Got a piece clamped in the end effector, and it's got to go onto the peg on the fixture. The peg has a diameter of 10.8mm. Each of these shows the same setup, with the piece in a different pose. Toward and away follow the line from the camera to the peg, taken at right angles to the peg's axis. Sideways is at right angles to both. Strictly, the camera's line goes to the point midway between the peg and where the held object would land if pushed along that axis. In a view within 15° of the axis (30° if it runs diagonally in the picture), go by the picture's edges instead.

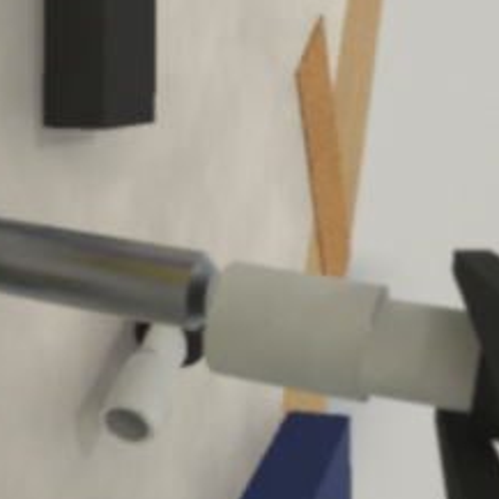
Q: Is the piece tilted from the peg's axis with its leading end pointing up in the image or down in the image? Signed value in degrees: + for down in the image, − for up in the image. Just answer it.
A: -2

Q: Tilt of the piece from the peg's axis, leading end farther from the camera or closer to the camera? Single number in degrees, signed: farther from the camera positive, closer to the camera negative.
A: 3
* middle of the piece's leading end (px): (223, 316)
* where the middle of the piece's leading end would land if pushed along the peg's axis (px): (204, 313)
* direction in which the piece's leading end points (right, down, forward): [-0.94, -0.10, 0.34]

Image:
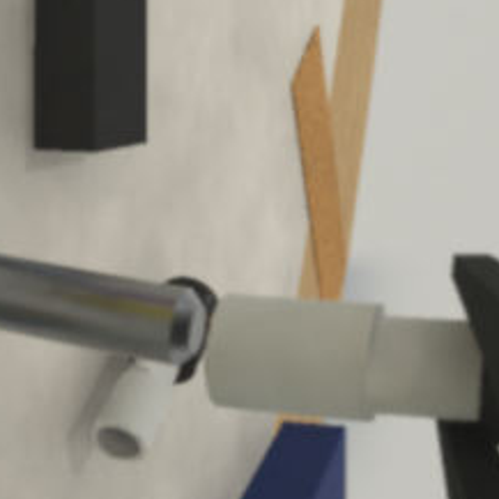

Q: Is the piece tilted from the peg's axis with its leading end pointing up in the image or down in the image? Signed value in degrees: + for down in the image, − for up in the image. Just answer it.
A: 4

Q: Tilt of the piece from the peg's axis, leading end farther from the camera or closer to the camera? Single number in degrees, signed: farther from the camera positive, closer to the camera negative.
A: 2
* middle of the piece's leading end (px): (222, 349)
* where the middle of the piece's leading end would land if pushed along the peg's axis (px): (188, 343)
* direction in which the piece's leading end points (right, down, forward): [-0.95, -0.01, 0.30]

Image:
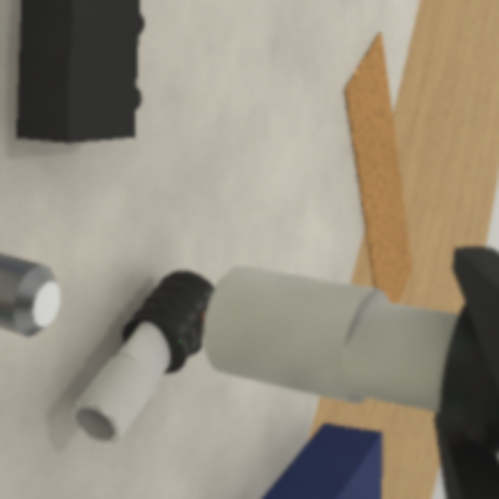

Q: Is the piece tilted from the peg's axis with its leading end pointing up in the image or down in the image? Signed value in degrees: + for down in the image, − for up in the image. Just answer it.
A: 1

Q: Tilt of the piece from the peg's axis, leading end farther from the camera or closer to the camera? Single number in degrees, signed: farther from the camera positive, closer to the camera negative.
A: 7
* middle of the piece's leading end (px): (232, 318)
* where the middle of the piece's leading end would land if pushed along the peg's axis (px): (65, 277)
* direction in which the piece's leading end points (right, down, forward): [-0.85, -0.05, 0.52]

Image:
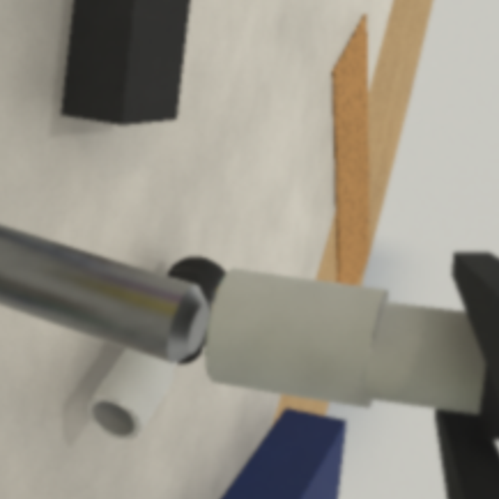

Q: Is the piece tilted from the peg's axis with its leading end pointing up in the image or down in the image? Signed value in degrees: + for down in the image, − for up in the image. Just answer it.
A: 7

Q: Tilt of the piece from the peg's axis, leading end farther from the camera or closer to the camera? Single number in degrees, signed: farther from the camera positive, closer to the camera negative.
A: 0
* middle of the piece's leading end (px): (222, 325)
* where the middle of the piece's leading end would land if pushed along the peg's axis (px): (200, 318)
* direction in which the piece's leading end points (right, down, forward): [-0.95, -0.08, 0.29]
